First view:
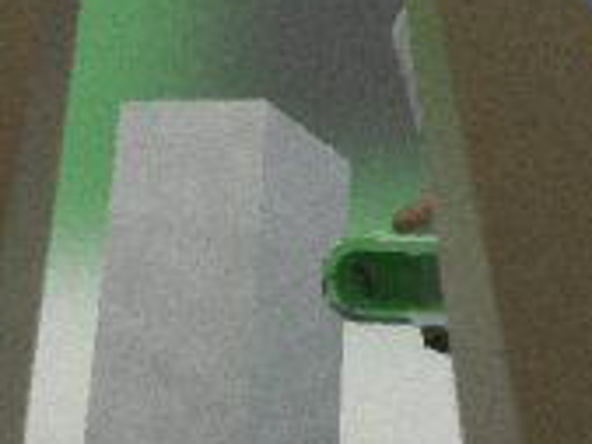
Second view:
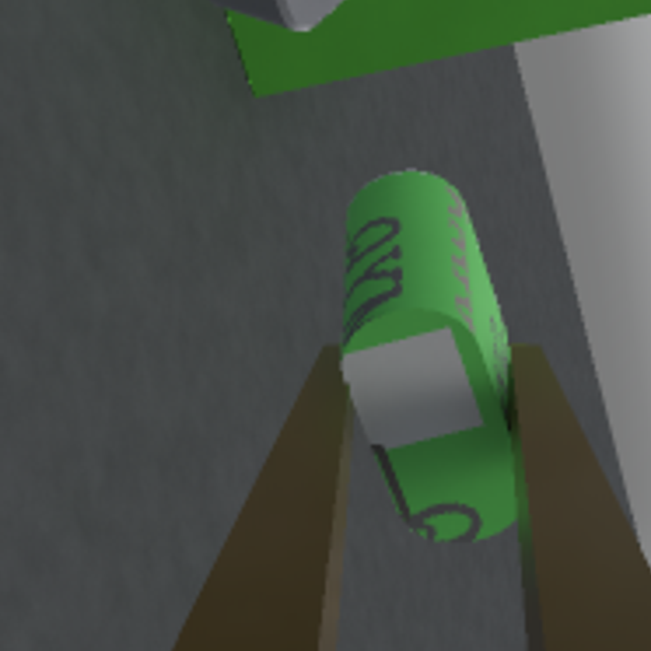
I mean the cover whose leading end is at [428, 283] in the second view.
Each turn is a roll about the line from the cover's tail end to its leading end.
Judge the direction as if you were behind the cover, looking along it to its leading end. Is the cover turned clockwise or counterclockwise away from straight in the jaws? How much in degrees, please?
Counterclockwise, 17 degrees
